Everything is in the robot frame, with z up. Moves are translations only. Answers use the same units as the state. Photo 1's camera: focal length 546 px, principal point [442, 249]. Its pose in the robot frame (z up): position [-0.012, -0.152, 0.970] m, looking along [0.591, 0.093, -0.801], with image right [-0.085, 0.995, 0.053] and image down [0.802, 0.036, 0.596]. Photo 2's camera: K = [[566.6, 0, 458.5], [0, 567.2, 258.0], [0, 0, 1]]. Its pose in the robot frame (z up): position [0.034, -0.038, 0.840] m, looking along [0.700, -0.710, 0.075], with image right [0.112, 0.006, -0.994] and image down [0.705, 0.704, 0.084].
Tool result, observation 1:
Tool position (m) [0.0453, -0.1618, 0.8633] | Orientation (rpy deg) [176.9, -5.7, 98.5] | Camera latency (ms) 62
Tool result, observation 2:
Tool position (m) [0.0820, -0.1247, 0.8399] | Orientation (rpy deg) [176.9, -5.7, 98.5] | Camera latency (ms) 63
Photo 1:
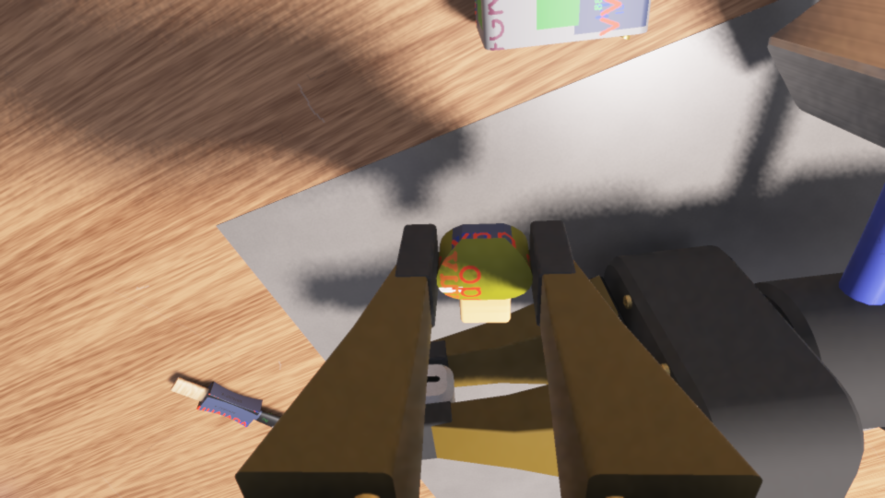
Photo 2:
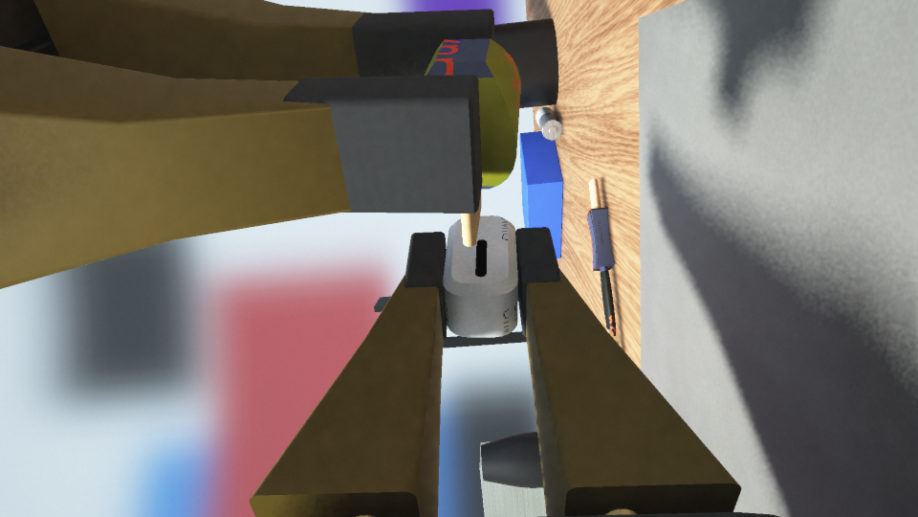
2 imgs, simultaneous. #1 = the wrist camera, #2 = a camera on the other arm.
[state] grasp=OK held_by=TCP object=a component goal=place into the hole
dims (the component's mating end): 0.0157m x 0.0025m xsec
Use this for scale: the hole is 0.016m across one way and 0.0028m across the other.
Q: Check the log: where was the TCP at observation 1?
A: [0.0453, -0.1618, 0.8633]
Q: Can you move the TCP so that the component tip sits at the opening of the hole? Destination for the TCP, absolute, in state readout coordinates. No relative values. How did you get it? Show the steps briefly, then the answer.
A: Now at [0.0820, -0.1247, 0.8399]
Move by [0.0291, -0.0201, 0.0001]
x: 0.0820 + 0.0291 = 0.1111
y: -0.1247 - 0.0201 = -0.1448
z: 0.8399 + 0.0001 = 0.8400
Answer: [0.1111, -0.1448, 0.8400]
